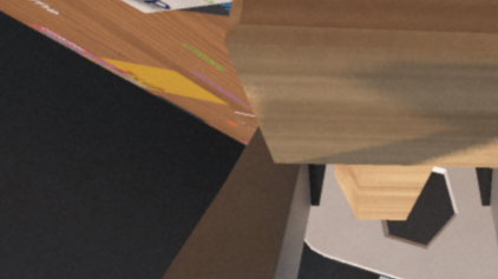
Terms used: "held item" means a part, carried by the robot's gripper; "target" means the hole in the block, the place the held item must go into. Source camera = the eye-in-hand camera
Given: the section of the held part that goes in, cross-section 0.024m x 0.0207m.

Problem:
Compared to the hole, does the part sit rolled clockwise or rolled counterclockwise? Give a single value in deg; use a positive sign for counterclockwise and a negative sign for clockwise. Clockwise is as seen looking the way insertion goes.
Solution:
16
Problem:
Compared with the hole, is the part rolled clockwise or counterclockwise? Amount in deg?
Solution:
counterclockwise, 16°
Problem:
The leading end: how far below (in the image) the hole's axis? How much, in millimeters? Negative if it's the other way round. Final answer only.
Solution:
0.8
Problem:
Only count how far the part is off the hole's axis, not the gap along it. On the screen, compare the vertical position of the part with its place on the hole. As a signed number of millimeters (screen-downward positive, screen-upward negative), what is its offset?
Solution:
+0.8 mm
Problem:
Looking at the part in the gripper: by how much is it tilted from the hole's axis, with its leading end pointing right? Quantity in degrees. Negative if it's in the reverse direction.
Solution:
-18
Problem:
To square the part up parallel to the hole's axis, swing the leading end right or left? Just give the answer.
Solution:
right
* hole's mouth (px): (415, 202)
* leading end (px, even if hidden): (381, 176)
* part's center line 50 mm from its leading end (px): (396, 114)
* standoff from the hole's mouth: 39.3 mm
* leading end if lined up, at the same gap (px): (383, 173)
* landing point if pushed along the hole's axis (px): (414, 205)
